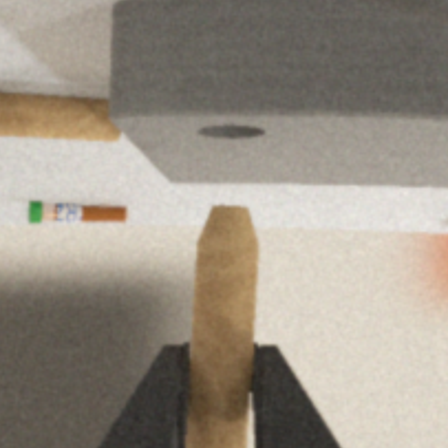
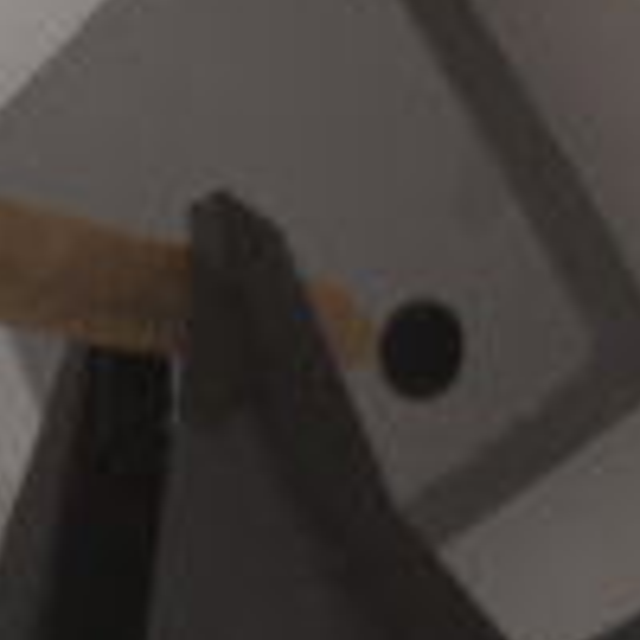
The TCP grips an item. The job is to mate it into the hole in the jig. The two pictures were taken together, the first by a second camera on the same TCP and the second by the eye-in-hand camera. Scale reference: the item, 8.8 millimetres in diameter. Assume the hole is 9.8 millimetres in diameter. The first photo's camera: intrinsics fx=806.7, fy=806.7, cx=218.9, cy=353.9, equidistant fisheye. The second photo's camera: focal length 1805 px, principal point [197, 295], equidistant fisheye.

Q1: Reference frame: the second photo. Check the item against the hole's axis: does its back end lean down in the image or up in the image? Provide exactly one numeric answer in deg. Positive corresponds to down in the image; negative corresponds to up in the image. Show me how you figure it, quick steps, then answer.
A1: Tip at [353, 338]
30 mm back along its center line: [131, 290]
If it were straight, that would be at [119, 302]
The difference has a component of 14.2 px up in the image
At about 13.31 px/mm, that's 14.2 / 13.31 = 1.1 mm
Its back end leans asin(1.1 / 30) = 2° that way, so its tip points down in the image
=> -2
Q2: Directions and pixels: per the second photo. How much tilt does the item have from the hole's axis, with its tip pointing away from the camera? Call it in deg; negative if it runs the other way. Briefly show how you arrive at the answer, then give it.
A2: If it were straight, the item would be seen about 36° from end-on
It's seen about 34° from end-on
Its back end leans 36 - 34 = 2° closer to the camera, so its tip points farther from the camera
=> 2
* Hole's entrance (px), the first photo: [231, 132]
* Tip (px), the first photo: [230, 206]
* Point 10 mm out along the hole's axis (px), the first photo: [230, 201]
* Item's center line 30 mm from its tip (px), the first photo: [218, 418]
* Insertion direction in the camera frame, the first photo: [0.01, -1.00, -0.08]
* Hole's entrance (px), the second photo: [420, 349]
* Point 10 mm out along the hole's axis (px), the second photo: [357, 340]
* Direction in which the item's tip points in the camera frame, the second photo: [0.62, 0.14, 0.77]
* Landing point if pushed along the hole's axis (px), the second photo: [420, 348]
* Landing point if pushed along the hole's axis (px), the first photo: [230, 132]
